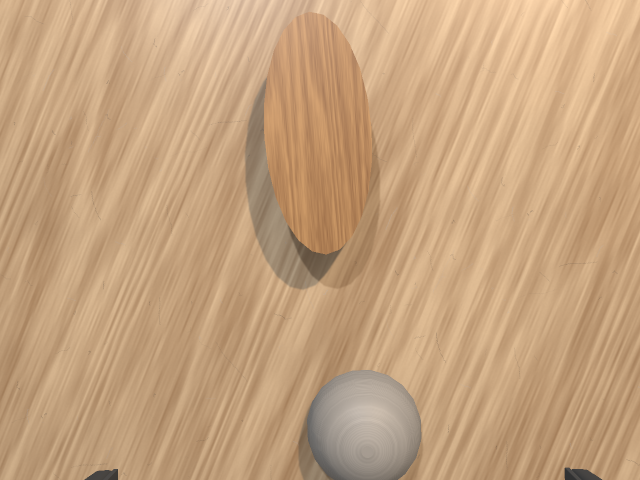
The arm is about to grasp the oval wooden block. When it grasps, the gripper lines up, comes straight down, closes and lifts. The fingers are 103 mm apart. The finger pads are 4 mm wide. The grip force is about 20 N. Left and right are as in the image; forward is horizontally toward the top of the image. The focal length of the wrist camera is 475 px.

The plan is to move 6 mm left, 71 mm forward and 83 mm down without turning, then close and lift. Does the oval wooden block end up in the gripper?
Yes

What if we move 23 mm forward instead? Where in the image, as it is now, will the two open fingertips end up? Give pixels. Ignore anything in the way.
(118, 378) and (564, 374)
